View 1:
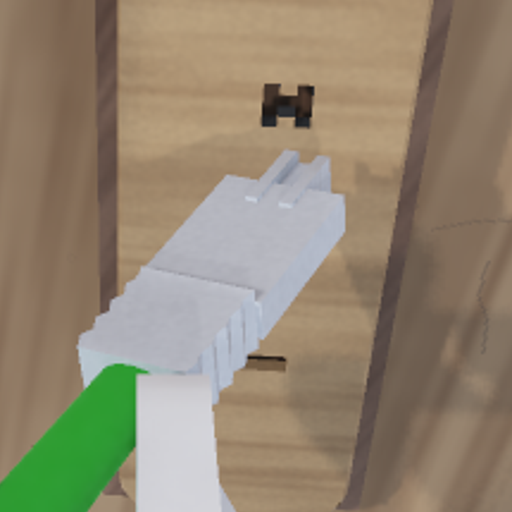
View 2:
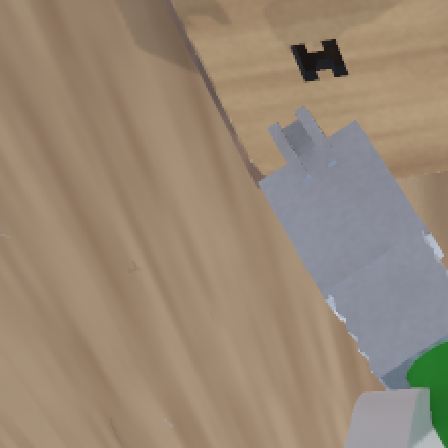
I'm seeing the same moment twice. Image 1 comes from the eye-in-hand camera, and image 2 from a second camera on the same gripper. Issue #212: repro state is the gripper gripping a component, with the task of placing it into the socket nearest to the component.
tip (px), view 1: (309, 173)
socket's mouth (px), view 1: (287, 106)
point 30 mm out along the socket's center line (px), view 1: (281, 351)
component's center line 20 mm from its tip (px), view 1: (197, 310)
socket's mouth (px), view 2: (319, 60)
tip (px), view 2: (295, 130)
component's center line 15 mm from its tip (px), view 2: (362, 240)
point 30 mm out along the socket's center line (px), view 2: (307, 310)
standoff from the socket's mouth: 9.0 mm
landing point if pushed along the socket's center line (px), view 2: (299, 62)
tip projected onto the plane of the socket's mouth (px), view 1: (309, 108)
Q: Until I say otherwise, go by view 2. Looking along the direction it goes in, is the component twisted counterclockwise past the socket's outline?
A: Yes.
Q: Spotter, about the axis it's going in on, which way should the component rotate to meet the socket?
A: Clockwise
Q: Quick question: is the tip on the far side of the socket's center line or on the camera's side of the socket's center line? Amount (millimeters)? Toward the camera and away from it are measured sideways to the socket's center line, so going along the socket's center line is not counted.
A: 0.5 mm to the far side
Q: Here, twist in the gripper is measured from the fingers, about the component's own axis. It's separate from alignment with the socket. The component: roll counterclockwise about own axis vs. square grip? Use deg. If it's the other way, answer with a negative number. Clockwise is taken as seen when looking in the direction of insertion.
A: 8
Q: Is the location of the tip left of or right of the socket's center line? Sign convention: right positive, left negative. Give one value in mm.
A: -1.8
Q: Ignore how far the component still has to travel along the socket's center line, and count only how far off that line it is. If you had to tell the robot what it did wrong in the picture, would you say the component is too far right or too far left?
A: I'd say it's too far left.
